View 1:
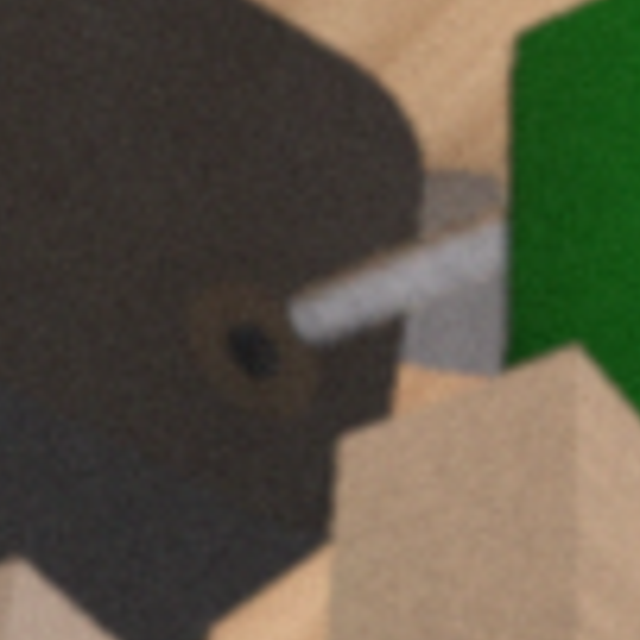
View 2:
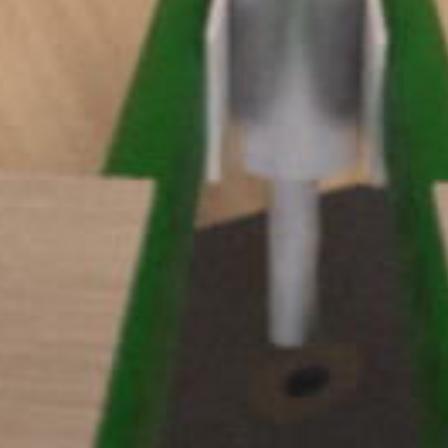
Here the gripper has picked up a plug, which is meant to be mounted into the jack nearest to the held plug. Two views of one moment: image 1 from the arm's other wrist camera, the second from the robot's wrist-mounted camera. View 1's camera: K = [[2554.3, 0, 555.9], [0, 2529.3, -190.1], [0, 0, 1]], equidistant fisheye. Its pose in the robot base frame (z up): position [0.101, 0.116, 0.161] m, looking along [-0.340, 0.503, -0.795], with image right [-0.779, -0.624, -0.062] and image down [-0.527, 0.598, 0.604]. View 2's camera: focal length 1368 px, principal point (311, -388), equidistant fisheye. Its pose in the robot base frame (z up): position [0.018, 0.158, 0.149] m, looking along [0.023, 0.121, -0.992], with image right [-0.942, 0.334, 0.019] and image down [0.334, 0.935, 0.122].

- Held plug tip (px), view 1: (300, 321)
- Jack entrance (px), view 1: (253, 351)
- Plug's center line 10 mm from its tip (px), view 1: (432, 266)
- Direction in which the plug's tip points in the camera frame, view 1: [-0.86, 0.42, 0.29]
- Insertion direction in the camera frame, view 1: [-0.62, 0.60, 0.50]
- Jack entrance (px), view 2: (307, 380)
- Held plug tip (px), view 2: (292, 339)
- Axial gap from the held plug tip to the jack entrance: 4.9 mm
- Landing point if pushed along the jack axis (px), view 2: (311, 381)
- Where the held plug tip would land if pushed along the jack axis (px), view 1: (258, 356)
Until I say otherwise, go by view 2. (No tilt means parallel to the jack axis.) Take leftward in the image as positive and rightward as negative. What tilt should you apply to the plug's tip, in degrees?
-21°
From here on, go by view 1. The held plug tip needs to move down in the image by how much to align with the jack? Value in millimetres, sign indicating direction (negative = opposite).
-0.5
